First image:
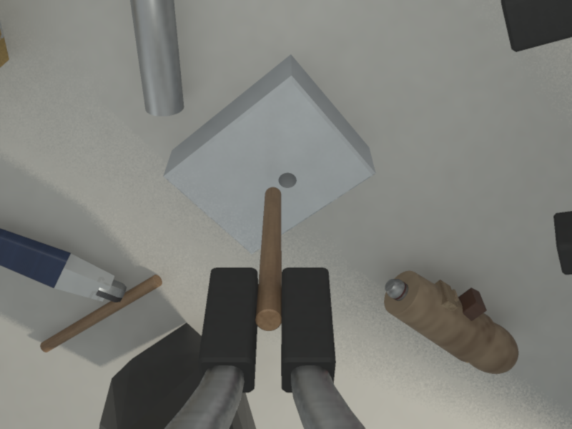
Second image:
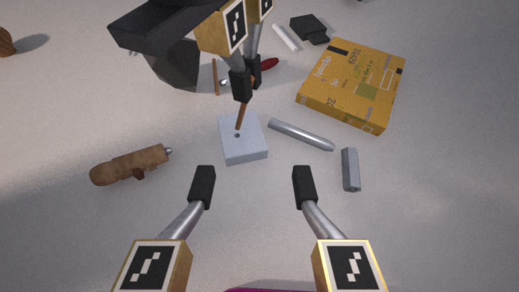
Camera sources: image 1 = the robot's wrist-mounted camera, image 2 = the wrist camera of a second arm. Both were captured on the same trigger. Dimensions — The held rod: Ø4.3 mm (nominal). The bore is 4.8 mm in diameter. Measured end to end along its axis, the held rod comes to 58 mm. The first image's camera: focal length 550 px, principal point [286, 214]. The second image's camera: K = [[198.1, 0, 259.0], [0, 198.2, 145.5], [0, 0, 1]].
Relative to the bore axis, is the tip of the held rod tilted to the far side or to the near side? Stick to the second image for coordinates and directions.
far side
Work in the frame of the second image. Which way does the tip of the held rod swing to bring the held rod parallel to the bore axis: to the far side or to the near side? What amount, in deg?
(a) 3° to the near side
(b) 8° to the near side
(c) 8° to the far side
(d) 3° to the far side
b
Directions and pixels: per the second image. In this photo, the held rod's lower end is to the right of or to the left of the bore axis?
right
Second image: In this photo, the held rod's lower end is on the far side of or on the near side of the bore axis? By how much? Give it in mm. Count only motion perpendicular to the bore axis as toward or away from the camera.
4 mm to the far side
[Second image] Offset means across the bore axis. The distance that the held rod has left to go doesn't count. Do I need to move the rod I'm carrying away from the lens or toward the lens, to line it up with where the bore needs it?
I need to move it toward the lens.
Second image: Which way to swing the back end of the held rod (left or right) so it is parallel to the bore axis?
left
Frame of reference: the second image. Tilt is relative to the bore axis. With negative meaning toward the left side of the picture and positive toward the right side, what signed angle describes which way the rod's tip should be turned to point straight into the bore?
+11°
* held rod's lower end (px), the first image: [273, 194]
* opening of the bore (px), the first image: [287, 180]
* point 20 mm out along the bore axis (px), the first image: [287, 226]
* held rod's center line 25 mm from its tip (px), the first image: [271, 235]
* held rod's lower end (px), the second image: [237, 128]
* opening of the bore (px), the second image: [236, 135]
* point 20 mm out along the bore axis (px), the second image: [235, 120]
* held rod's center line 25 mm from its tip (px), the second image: [242, 110]
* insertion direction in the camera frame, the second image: [-0.03, 0.52, 0.86]
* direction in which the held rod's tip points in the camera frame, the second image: [-0.23, 0.41, 0.88]
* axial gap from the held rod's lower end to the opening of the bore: 5 mm
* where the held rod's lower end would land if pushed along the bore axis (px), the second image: [237, 131]
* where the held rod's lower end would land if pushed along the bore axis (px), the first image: [273, 184]
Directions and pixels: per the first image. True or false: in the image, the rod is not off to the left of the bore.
False
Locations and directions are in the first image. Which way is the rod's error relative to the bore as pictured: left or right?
Left
